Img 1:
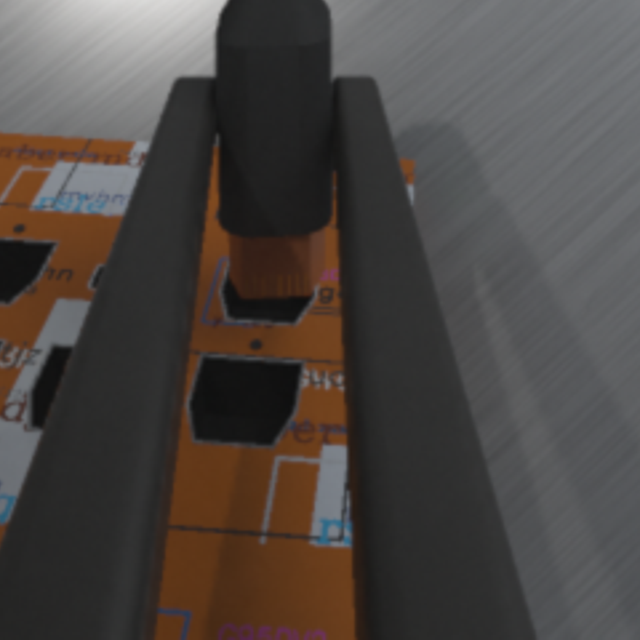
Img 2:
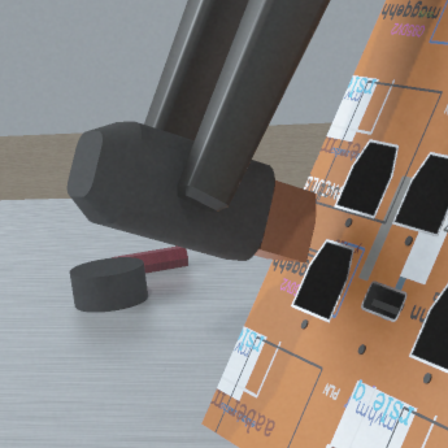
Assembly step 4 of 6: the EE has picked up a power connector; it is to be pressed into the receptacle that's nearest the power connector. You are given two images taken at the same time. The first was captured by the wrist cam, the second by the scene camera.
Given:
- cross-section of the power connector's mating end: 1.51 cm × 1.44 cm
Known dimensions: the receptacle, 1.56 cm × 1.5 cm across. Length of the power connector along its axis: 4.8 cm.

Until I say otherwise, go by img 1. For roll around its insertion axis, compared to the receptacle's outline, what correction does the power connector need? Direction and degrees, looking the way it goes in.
Clockwise 8°
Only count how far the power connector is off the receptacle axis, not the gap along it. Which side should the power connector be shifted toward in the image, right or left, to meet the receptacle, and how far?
Left, 1.4 mm
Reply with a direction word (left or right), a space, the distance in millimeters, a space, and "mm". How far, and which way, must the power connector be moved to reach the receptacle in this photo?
left 1.4 mm
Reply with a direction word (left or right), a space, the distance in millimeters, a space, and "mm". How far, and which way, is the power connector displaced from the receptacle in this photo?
right 1.4 mm
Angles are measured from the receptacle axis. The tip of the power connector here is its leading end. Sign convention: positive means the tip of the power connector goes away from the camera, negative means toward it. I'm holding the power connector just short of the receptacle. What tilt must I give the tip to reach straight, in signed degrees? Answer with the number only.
8
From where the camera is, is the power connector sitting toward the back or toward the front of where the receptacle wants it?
front
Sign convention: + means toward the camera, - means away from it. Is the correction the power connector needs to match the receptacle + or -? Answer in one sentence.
The correction is -.
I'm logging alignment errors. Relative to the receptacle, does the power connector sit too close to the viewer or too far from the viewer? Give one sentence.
It sits too close to the viewer.
